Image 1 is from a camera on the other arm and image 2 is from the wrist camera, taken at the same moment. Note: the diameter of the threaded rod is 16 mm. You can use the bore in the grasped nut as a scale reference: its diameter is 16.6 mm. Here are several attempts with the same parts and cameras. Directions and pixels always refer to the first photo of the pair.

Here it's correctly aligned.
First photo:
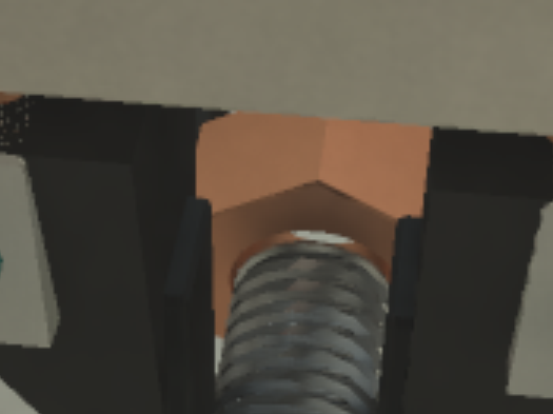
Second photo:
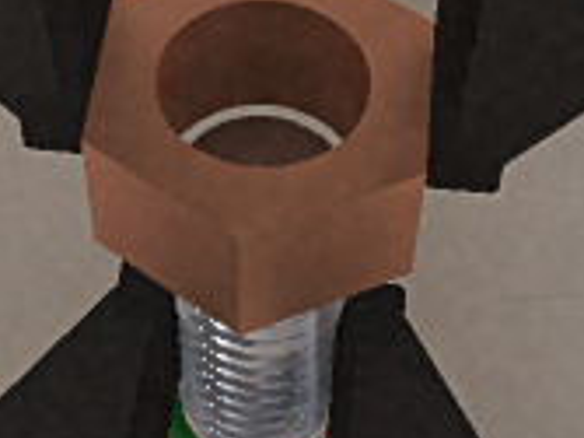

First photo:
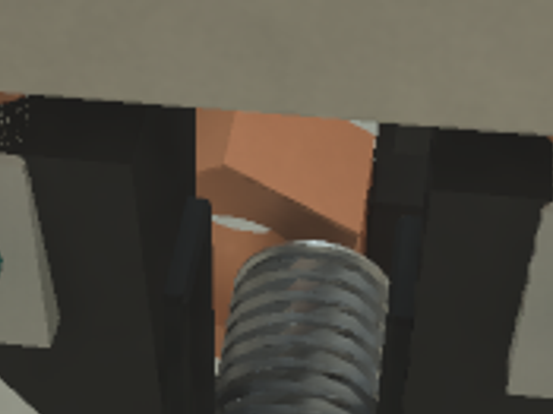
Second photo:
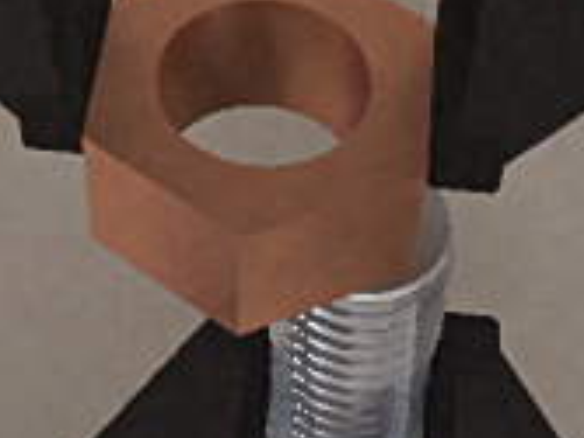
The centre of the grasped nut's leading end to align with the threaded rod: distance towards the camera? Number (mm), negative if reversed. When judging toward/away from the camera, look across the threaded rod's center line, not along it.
2

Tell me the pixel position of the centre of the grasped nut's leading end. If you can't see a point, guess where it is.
(226, 274)

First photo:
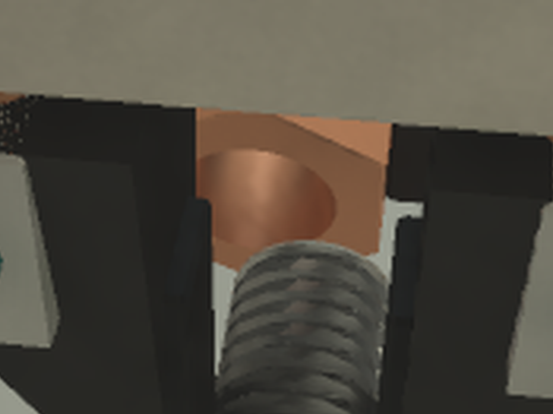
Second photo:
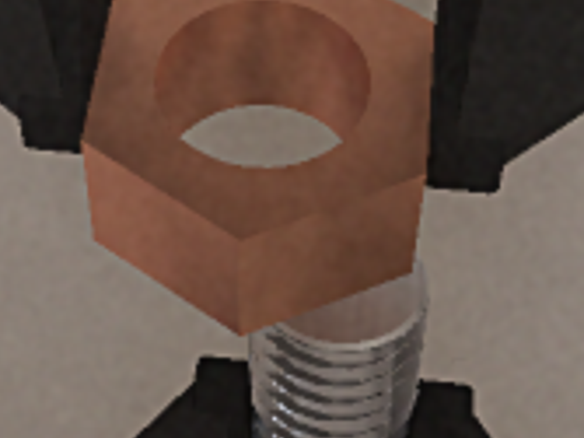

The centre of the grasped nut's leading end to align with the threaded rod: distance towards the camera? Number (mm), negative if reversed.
1

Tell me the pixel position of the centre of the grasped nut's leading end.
(255, 201)

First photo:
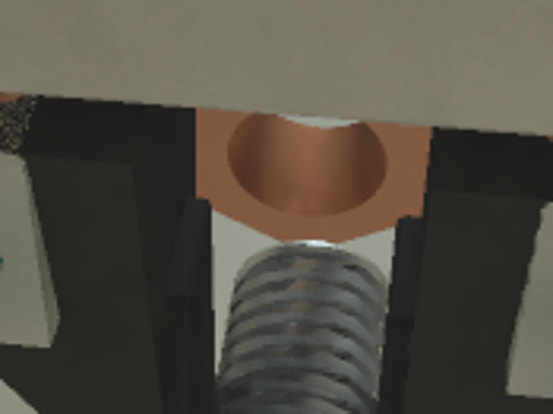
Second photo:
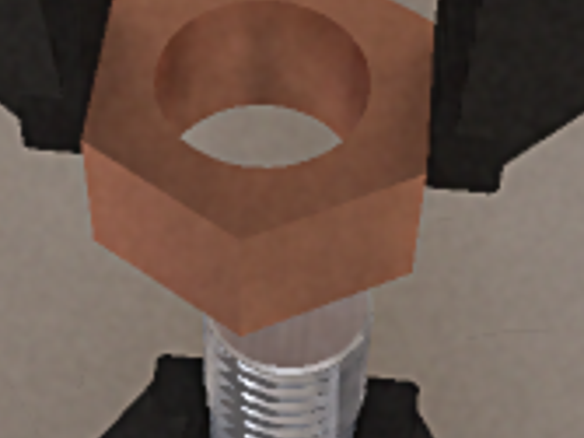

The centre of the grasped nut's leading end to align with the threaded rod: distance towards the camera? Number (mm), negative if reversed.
0

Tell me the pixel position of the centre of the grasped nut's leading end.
(306, 161)

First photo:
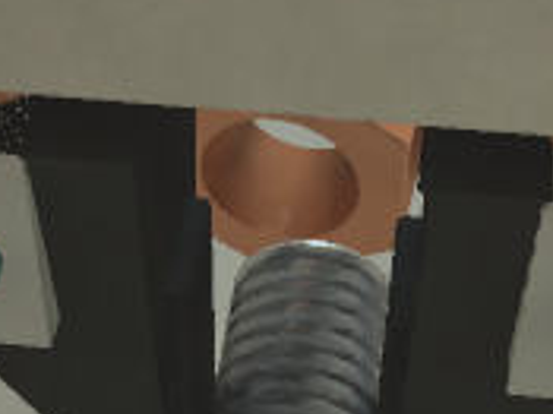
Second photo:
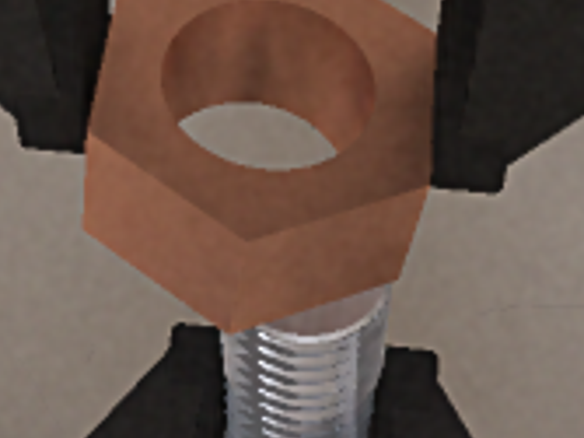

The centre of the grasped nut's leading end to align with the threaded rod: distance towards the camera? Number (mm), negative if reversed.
0

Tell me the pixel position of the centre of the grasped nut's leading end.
(279, 181)
